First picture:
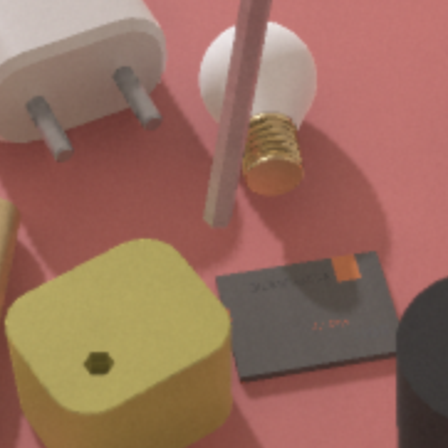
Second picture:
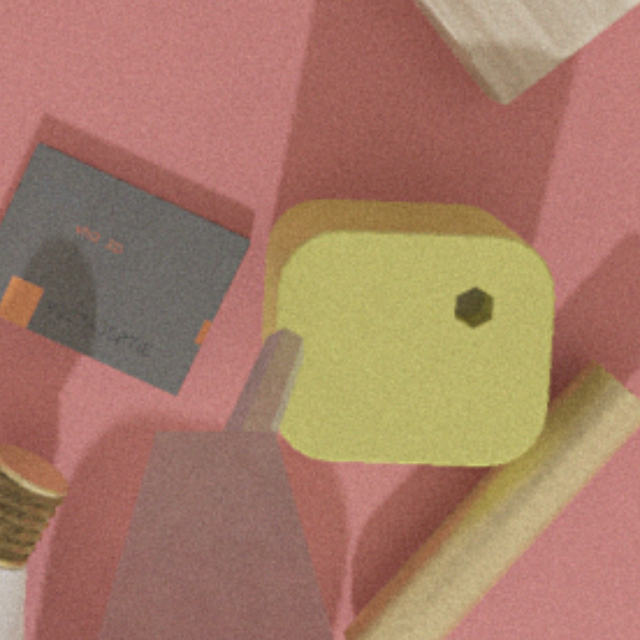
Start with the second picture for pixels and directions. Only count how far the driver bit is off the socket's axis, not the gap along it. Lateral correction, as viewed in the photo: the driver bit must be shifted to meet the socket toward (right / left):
Right
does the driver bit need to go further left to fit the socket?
no
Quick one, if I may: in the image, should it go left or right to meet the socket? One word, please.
right
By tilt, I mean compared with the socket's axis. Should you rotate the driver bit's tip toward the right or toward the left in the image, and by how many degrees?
Toward the left, 10°
